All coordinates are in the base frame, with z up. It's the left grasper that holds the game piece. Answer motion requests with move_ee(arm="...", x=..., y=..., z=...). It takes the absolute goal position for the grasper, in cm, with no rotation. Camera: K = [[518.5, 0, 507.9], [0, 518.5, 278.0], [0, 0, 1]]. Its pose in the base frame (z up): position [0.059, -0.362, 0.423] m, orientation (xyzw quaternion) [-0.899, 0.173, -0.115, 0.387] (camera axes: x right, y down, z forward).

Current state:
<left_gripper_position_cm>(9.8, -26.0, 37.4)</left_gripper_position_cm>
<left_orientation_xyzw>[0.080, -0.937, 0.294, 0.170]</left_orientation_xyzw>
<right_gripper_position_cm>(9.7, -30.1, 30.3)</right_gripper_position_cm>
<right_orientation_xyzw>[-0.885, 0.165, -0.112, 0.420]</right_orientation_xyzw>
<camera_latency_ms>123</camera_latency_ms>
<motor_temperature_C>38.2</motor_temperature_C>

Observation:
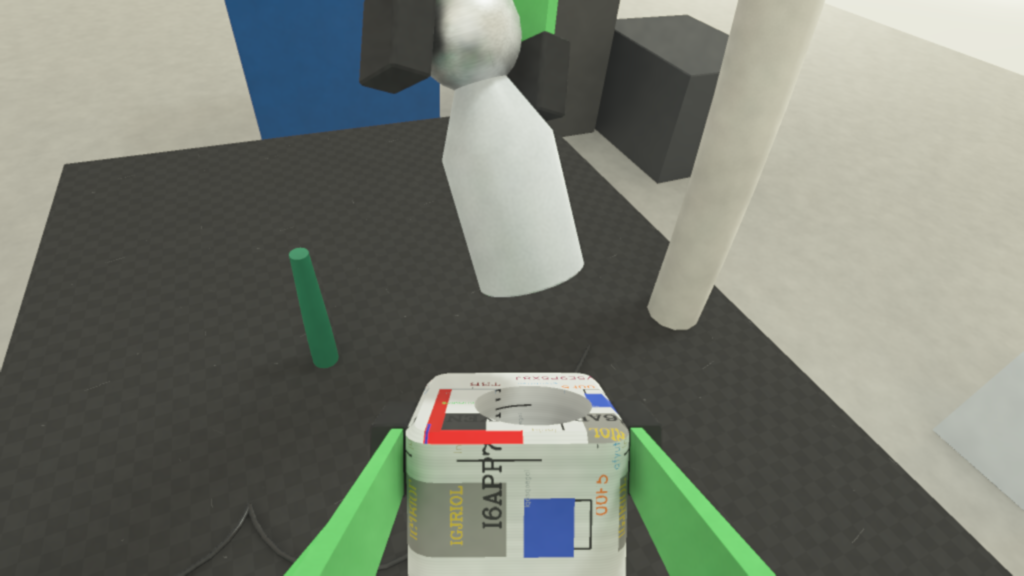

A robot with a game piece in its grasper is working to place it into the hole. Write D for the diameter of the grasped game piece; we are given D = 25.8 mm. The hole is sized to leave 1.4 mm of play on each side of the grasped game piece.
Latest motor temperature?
38.2 C

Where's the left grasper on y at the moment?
-26.0 cm
